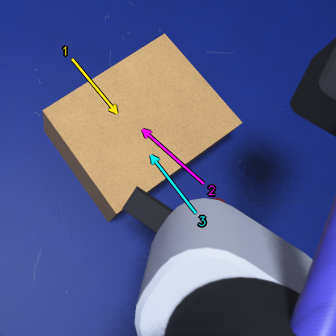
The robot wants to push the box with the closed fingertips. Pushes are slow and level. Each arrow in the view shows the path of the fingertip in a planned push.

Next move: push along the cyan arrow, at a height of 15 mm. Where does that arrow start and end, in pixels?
From (195, 212) to (151, 156)

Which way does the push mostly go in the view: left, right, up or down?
up

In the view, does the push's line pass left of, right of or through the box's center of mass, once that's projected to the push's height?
Through it

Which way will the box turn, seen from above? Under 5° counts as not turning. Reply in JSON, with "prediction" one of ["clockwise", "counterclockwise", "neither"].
{"prediction": "neither"}
